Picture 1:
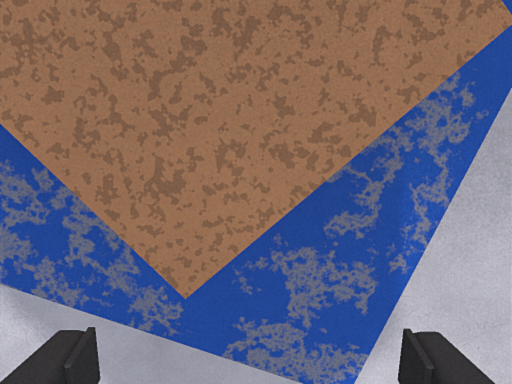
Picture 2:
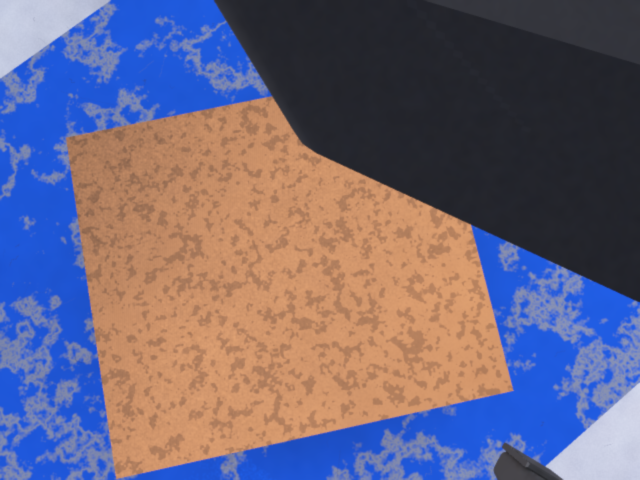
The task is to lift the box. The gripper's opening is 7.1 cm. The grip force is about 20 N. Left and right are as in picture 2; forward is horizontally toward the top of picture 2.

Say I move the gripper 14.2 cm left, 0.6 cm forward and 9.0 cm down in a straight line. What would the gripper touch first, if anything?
The box
